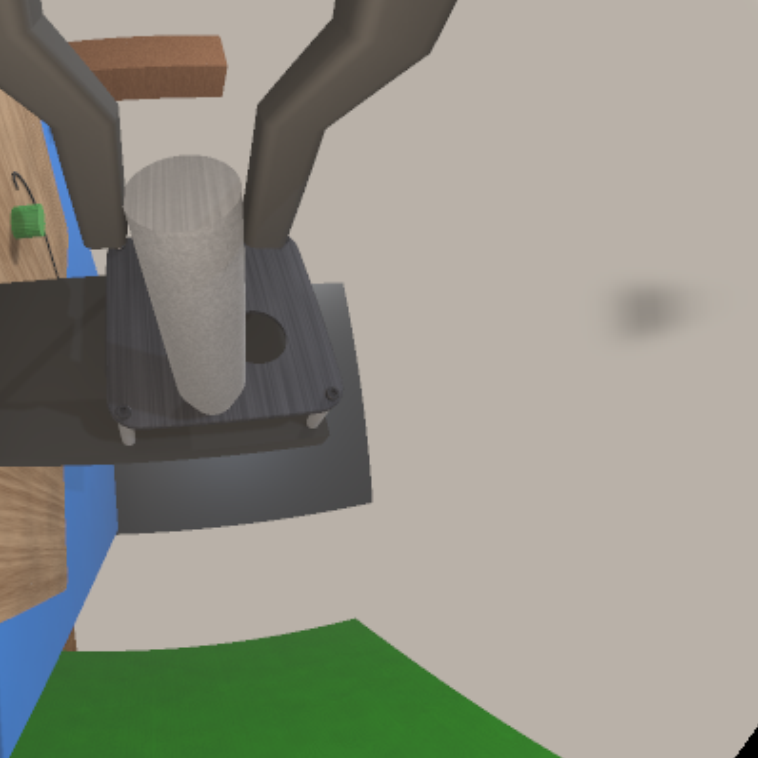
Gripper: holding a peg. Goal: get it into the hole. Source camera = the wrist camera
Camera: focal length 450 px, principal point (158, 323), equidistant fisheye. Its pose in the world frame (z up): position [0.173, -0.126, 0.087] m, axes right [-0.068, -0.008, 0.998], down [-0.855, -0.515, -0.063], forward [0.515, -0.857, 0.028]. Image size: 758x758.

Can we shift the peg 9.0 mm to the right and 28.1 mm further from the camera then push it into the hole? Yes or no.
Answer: No. Tilt the peg's tail end 8° to the right and 4° further from the camera, pivoting on its tip. Then make that move, and guide it straight in.
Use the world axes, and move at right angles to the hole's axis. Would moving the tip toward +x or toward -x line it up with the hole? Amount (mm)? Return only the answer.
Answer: +x, 22.7 mm
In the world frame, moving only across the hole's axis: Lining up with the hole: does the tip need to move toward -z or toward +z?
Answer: +z
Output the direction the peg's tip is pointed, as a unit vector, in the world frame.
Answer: [-0.07, -0.99, 0.15]
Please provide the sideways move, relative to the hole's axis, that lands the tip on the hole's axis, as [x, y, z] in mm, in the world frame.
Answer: [22.7, -1.7, 18.8]
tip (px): (213, 394)
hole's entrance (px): (255, 336)
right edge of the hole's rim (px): (286, 344)
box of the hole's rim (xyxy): [224, 310, 286, 363]
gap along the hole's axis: 2.3 mm
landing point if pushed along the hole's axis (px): (212, 397)
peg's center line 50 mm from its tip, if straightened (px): (232, 297)
